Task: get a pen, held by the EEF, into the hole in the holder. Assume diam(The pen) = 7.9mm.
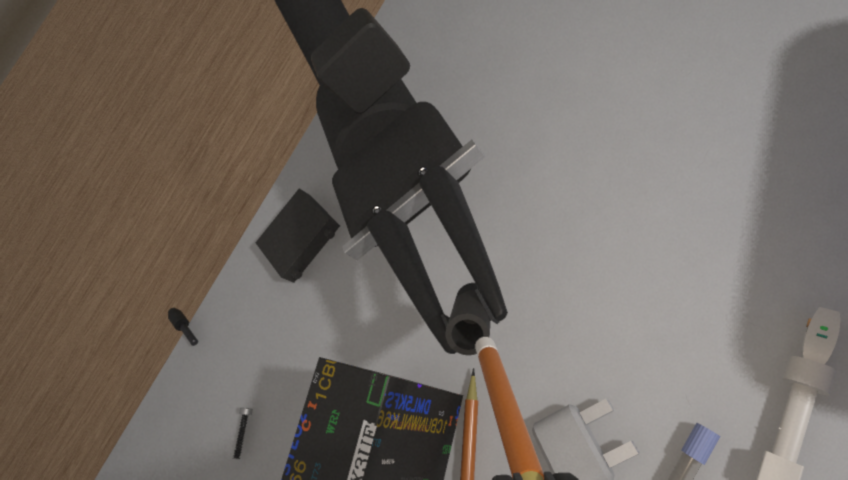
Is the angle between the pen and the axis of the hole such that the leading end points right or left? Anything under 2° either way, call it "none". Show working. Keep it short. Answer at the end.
Leading end at (484, 345)
50 mm back along its center line: (509, 419)
If it were straight, that would be at (479, 409)
The difference has a component of 31.6 px right
At about 3.38 px/mm, that's 31.6 / 3.38 = 9.3 mm
Its back end leans asin(9.3 / 50) = 11° that way, so its leading end points left
Answer: left
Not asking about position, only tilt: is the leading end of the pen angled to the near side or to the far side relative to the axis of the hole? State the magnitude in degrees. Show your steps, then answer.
Leading end at (484, 345)
50 mm back along its center line: (509, 419)
If it were straight, that would be at (479, 409)
The difference has a component of 5.9 px to the far side
At about 3.03 px/mm, that's 5.9 / 3.03 = 1.9 mm
Its back end leans asin(1.9 / 50) = 2° that way, so its leading end points to the near side
Answer: near side, 2°
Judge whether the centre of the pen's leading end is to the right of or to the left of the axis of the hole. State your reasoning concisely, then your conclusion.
Leading end at (484, 345), hole at (467, 334)
Gap along the axis ≈ 10.1 mm
Pushed straight in, it lands at (485, 335)
Its miss has a component of 18.2 px right
Scale that way ≈ 2.41 px/mm
Offset = 18.2 / 2.41 = 7.6 mm
Answer: right
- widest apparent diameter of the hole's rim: 32 px
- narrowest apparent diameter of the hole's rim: 30 px
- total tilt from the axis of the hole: 11°
